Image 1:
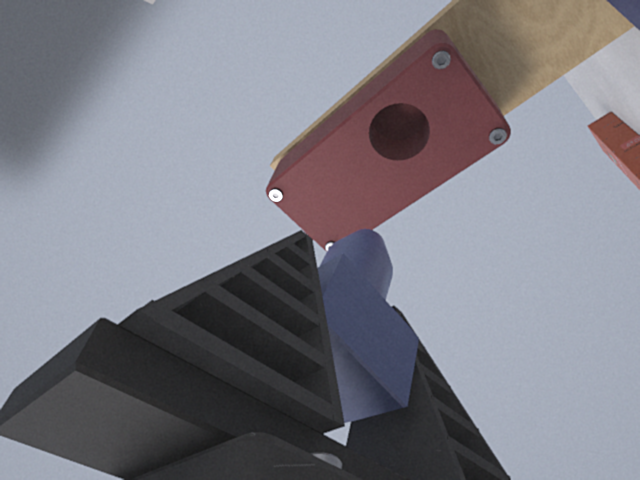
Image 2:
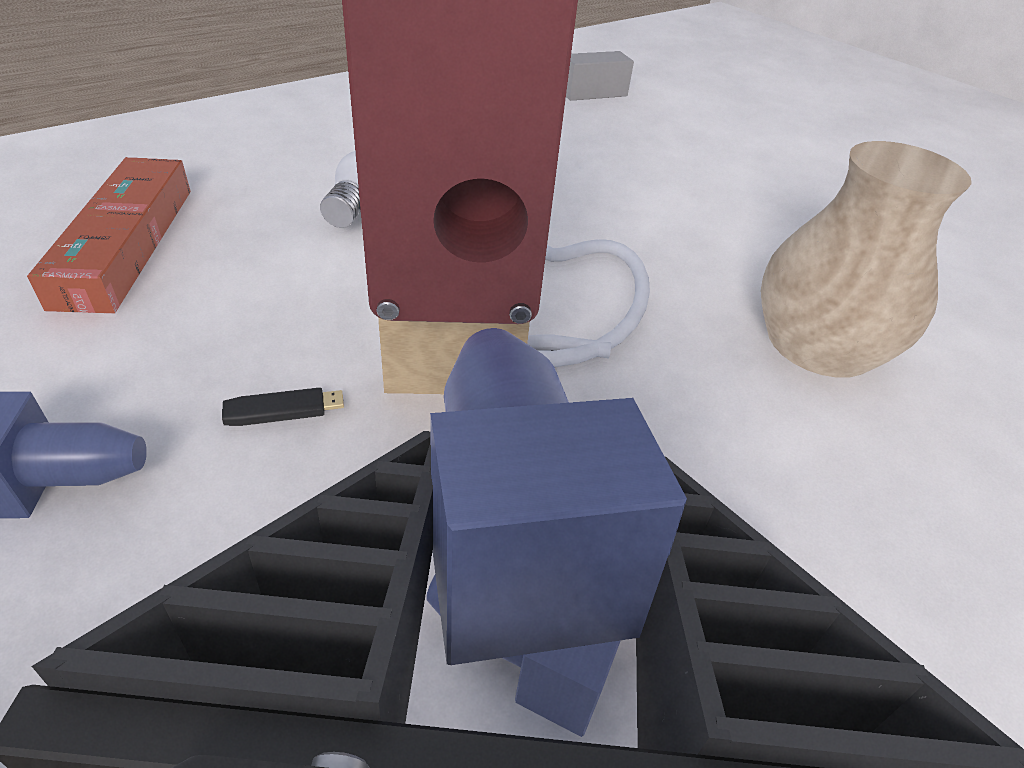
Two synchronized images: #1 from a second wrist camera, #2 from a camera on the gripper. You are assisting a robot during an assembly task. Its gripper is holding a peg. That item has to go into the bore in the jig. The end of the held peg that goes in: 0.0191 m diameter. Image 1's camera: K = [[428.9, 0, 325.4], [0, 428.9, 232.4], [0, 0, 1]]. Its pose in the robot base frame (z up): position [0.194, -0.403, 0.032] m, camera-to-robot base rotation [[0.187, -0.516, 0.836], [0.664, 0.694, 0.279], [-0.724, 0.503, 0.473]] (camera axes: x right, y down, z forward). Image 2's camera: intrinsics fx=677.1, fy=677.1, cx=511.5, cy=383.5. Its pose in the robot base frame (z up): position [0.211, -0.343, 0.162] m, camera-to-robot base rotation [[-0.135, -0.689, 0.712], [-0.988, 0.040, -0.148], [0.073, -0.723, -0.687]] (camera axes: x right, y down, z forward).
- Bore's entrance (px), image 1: (399,133)
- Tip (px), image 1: (367,243)
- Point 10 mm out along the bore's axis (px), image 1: (399,143)
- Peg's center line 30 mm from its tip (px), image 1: (339,313)
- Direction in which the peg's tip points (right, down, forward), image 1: [0.30, -0.53, 0.79]
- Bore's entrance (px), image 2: (480,222)
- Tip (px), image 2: (490,352)
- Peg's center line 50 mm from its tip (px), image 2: (559,590)
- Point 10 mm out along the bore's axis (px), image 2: (481,243)
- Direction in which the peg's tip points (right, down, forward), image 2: [-0.19, -0.60, 0.77]
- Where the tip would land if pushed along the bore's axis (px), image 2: (483,178)
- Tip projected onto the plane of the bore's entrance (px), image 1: (375,150)

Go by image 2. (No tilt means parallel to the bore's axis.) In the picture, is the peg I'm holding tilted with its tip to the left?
Yes

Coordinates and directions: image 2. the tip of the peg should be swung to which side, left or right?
right

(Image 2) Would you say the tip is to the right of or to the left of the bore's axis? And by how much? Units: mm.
Right, 1.1 mm

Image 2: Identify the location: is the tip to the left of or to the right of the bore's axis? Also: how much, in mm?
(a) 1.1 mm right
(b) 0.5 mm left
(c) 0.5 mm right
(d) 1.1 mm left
a

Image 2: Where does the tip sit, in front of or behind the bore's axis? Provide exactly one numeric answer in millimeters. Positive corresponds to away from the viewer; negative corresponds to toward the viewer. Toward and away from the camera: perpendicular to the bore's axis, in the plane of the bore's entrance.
-12.1

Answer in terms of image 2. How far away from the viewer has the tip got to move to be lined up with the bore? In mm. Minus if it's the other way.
12.1

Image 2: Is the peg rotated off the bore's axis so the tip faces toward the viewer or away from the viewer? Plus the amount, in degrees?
Away, 5.7°

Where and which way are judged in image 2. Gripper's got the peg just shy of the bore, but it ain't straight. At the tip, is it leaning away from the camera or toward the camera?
Away

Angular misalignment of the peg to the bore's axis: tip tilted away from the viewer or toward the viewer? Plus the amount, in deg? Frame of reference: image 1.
Away, 1.9°
